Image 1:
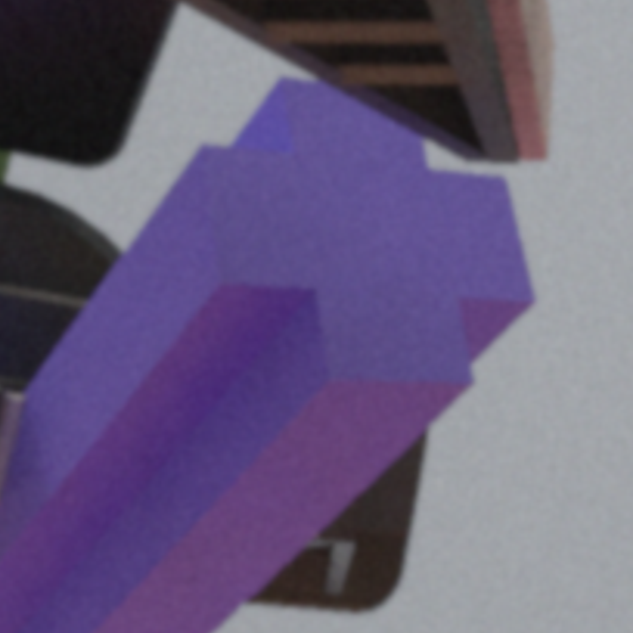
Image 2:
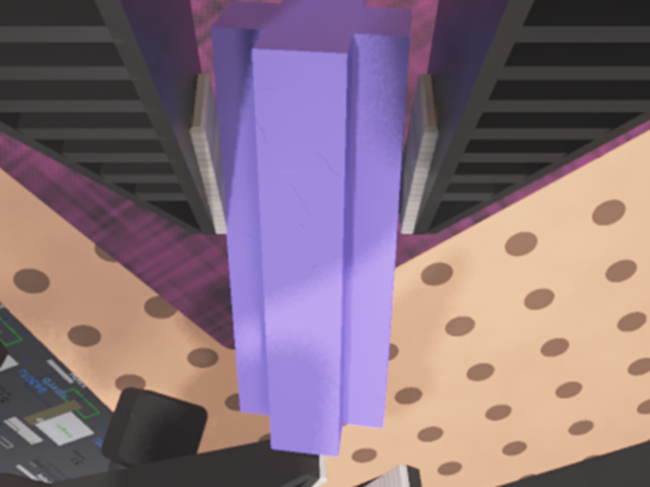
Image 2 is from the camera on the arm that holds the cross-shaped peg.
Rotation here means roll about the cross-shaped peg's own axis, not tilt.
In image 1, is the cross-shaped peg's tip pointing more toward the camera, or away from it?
Toward
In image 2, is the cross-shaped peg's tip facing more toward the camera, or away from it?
Away
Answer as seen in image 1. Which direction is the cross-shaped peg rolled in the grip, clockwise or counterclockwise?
Counterclockwise
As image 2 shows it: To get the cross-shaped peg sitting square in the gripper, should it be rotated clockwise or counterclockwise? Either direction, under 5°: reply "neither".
Counterclockwise
